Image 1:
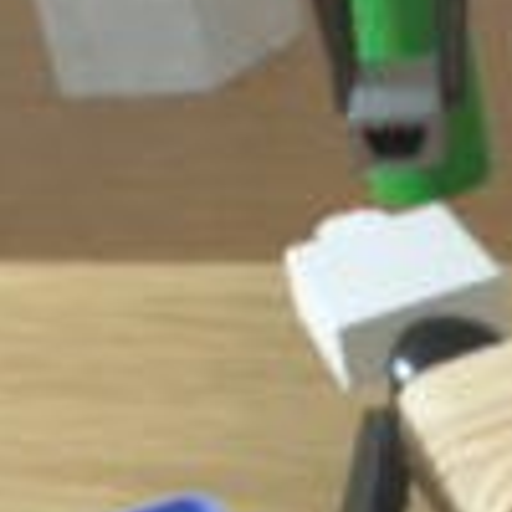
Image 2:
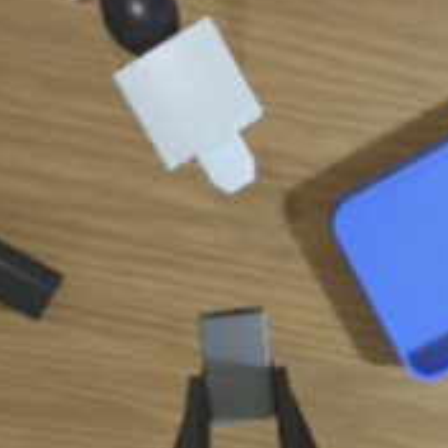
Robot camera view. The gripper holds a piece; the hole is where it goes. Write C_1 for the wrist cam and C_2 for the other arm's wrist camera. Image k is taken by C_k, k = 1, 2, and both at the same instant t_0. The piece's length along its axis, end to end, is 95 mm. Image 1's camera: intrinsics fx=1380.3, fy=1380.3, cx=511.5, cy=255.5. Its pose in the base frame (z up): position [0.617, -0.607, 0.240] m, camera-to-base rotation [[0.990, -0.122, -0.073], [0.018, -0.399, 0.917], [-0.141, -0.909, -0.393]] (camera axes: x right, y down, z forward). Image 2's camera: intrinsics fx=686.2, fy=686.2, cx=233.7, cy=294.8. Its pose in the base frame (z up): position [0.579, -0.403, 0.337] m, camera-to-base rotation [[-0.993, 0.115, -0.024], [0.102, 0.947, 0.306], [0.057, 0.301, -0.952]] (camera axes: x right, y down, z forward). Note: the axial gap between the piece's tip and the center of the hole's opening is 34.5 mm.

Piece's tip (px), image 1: (345, 224)
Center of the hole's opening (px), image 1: (395, 142)
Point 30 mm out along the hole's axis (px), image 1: (386, 216)
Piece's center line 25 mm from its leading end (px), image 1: (392, 286)
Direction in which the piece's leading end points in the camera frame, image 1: [-0.41, -0.44, 0.80]
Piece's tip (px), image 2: (241, 186)
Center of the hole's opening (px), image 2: (231, 312)
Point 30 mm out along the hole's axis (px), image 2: (218, 206)
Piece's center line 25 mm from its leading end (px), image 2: (193, 104)
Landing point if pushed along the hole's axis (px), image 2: (255, 311)
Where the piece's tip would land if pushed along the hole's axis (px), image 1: (361, 138)

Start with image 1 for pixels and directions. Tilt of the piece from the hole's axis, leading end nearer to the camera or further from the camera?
Further

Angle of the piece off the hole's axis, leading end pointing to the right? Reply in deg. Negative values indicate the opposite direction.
-22

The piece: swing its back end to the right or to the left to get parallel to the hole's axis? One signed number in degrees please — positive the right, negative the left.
-22

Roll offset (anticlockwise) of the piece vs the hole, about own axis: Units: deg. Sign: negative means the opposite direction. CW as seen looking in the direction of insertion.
+1

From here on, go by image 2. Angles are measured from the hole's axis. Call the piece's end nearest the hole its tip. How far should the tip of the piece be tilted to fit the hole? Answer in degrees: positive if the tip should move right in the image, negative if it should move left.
-24°

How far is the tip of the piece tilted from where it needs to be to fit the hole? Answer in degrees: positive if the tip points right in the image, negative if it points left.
+24°

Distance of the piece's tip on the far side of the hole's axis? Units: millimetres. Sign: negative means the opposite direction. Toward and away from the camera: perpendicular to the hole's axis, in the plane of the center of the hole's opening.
-1.7

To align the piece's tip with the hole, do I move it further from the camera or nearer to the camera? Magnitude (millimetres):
1.7 mm further
